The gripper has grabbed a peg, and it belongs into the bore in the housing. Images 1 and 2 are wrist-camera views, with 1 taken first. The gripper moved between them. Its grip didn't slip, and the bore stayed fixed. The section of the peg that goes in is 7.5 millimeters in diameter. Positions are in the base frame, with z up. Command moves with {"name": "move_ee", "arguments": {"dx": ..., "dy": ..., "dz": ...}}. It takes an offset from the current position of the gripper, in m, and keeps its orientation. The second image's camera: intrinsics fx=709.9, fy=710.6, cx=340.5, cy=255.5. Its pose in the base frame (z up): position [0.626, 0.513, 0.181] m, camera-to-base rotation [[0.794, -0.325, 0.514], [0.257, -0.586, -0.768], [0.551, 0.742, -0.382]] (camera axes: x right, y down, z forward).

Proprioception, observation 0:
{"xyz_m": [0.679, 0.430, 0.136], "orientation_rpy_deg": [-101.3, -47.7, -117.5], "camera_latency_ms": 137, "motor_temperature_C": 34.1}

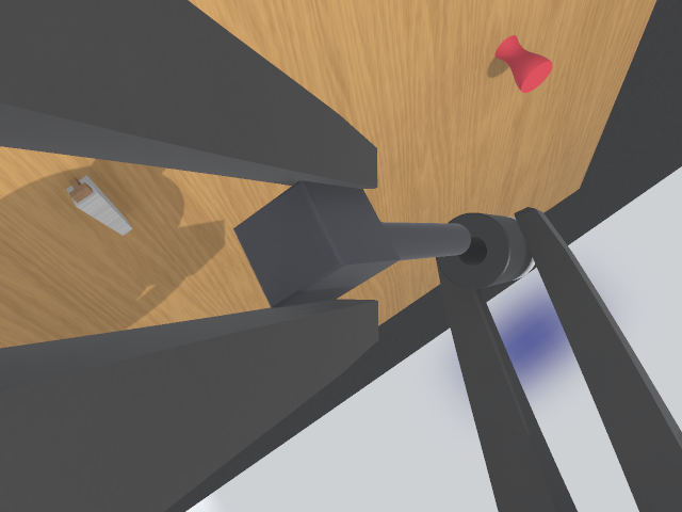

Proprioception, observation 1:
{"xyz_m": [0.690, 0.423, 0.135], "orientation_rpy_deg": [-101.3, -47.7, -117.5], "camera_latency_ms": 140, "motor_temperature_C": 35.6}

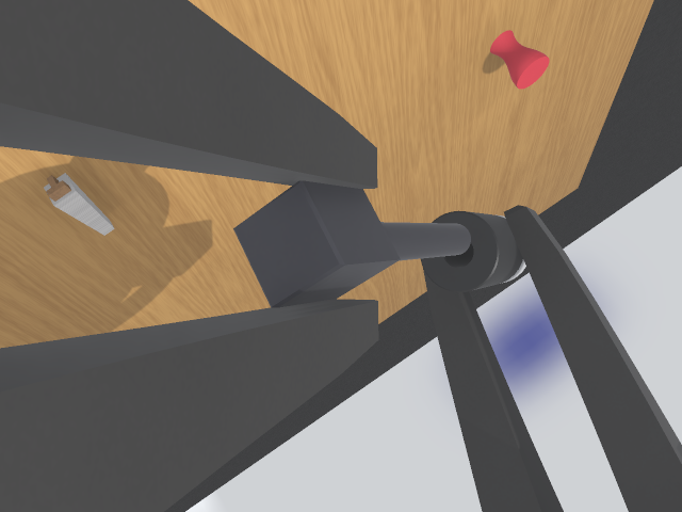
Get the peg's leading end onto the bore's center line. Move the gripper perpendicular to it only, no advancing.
{"name": "move_ee", "arguments": {"dx": -0.002, "dy": -0.004, "dz": 0.000}}
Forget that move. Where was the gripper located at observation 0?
[0.679, 0.430, 0.136]
